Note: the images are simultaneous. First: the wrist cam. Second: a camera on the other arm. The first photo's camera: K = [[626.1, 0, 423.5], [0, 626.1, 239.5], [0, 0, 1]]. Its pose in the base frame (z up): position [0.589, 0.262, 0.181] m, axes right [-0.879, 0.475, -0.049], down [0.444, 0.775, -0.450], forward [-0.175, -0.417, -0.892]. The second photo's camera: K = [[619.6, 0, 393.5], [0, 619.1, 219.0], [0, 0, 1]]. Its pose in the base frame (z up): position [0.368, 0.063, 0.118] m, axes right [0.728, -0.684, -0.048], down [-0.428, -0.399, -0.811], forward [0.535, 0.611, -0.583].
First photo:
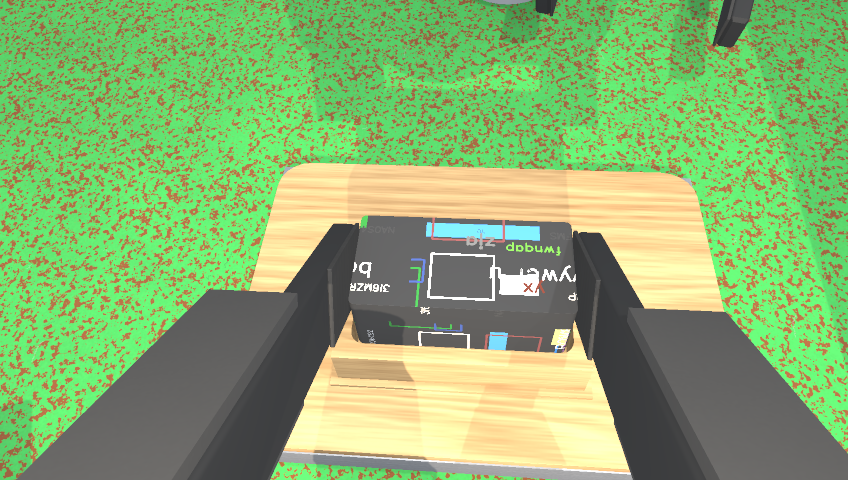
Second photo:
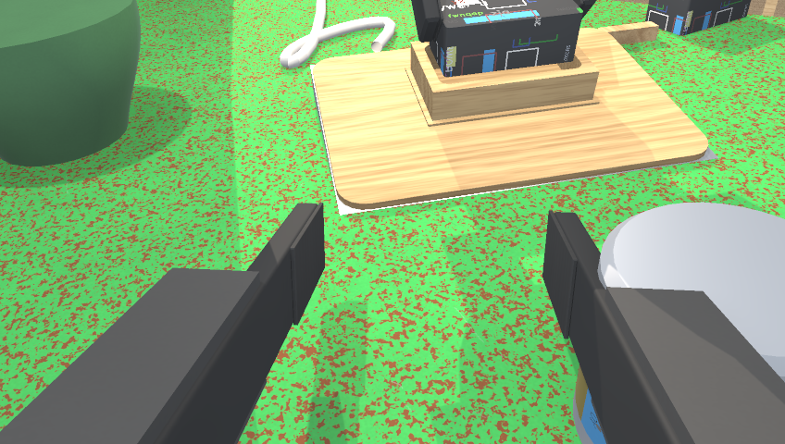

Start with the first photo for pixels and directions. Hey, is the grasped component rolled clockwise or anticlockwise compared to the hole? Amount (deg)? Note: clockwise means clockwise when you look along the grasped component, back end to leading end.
0.0°
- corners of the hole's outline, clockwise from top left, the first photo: [364, 245], [567, 253], [574, 354], [349, 343]
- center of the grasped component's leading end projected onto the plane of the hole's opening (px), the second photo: [499, 53]
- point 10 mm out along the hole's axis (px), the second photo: [504, 32]
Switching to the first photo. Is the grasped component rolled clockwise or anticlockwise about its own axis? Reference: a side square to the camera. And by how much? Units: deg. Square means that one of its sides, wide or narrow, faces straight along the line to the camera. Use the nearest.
clockwise, 0.9°
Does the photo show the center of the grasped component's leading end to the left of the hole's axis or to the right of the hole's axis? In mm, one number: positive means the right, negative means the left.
0.0
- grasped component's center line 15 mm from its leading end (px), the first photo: [463, 272]
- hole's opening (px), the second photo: [501, 56]
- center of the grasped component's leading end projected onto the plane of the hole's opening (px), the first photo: [462, 303]
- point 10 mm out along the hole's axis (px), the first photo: [463, 276]
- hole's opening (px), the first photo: [462, 296]
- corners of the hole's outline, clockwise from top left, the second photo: [422, 45], [554, 30], [584, 67], [441, 85]
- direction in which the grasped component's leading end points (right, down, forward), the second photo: [0.02, 0.71, 0.70]
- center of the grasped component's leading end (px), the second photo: [499, 52]
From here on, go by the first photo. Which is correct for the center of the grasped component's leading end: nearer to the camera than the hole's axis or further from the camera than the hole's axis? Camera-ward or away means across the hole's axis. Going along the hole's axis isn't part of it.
nearer
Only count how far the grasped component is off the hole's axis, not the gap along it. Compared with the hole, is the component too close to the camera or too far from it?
Too close
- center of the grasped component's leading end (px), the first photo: [462, 303]
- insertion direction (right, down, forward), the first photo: [0.04, 0.58, 0.81]
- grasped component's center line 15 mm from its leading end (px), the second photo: [503, 17]
